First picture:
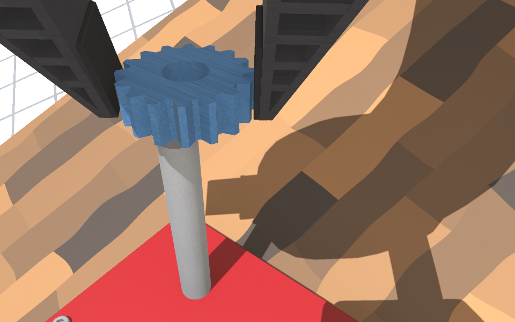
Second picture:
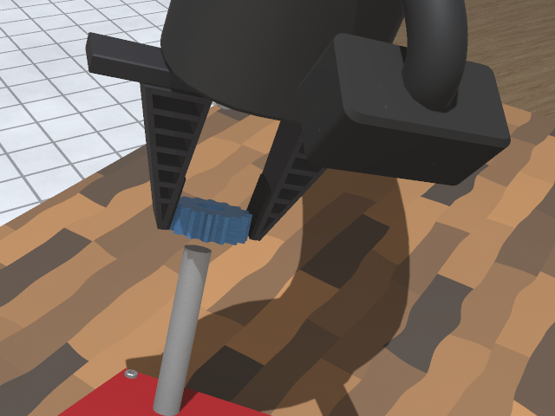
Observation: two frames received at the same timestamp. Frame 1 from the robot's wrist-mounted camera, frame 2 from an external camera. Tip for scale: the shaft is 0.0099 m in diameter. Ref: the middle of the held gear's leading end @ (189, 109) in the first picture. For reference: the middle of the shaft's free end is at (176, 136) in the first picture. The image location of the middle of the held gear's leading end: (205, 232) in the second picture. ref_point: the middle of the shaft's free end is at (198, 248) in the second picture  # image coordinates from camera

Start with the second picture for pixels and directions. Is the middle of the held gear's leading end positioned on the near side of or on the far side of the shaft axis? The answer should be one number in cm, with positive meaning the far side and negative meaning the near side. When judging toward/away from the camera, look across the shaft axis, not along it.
+0.4

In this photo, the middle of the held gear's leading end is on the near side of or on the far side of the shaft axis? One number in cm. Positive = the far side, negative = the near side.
+0.4

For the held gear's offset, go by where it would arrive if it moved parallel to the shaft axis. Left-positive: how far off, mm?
-2 mm

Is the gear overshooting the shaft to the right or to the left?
right

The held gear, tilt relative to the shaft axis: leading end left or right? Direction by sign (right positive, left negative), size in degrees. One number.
0.0

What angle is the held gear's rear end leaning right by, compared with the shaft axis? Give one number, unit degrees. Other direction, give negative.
0.0
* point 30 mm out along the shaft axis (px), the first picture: (159, 5)
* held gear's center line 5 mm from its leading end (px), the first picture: (187, 90)
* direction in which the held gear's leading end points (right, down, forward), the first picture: [-0.03, 0.78, 0.63]
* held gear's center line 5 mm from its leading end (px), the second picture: (208, 219)
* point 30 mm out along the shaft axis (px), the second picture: (214, 166)
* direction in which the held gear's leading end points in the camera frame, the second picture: [-0.21, 0.96, 0.16]
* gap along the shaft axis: 0.5 cm
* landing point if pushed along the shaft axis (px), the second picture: (203, 246)
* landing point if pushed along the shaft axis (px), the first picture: (191, 128)
